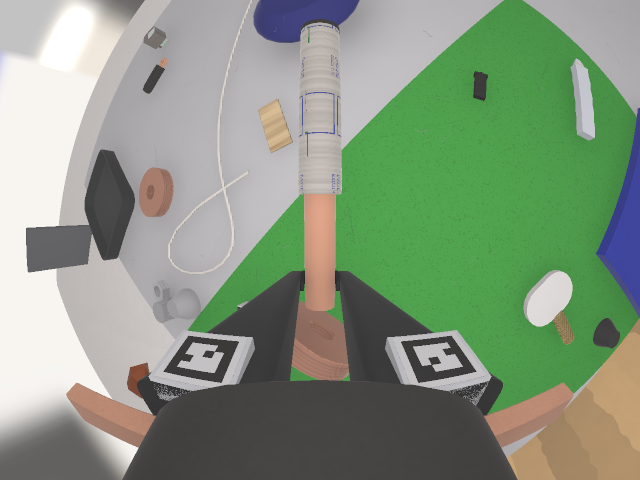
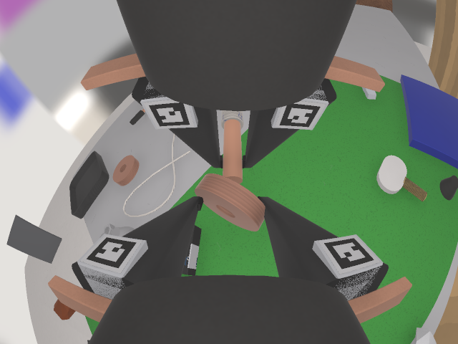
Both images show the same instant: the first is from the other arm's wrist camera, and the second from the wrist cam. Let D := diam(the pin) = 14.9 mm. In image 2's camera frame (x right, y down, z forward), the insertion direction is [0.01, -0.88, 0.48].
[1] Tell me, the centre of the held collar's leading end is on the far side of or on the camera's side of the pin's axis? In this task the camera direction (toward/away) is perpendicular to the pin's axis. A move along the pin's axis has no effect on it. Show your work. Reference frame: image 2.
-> Image 2: leading end at (234, 197), pin at (232, 180)
Image 1: leading end at (322, 329), pin at (320, 305)
Let g be the gap along the axis, d the offset away from image 2's camera, and s the offset to the right in image 2
s ≈ 1.5 mm
In image 2 it looks 11.1 mm out along the axis: 0.9 g + 0.43 d = 11.1
In image 1 it looks 13.1 mm out along the axis: 0.91 g - 0.4 d + 0.01 s = 13.1
Solving: g = 13.4 mm, d = -2.2 mm
Answer: Camera's side
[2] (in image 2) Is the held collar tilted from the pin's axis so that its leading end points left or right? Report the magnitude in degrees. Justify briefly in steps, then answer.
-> Leading end at (234, 197)
10 mm back along its center line: (227, 208)
If it were straight, that would be at (234, 210)
The difference has a component of 7.7 px left
At about 1.49 px/mm, that's 7.7 / 1.49 = 5.2 mm
Its rear end leans asin(5.2 / 10) = 31° that way, so its leading end points right
Answer: 31° right
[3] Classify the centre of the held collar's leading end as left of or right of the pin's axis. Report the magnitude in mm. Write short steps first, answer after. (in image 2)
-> Leading end at (234, 197), pin at (232, 180)
Gap along the axis ≈ 13.4 mm
Pushed straight on, it lands at (234, 179)
Its miss has a component of 2.0 px right
Scale that way ≈ 1.38 px/mm
Offset = 2.0 / 1.38 = 1.4 mm
Answer: 1.4 mm right
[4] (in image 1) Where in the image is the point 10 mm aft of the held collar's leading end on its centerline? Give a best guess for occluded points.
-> (312, 343)
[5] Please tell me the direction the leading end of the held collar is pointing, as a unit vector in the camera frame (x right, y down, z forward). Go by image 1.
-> [0.52, -0.84, -0.14]
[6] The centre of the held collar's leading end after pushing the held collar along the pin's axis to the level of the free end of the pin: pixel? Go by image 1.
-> (322, 306)
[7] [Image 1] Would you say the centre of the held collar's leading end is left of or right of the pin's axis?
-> Right
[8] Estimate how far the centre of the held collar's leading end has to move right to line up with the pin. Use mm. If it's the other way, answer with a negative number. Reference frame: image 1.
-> -1.4
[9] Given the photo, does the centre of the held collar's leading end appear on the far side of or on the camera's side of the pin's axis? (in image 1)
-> Camera's side
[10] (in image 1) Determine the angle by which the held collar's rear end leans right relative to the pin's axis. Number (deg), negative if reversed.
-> -31
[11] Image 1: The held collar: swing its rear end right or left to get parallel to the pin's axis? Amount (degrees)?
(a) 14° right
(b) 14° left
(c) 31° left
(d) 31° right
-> d
